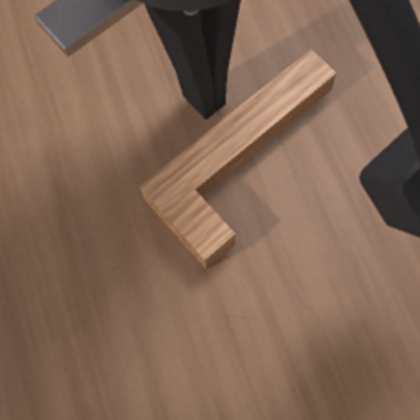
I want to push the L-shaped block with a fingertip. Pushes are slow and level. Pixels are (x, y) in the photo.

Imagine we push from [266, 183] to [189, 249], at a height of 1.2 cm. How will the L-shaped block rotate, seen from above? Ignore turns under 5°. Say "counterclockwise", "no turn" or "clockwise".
clockwise
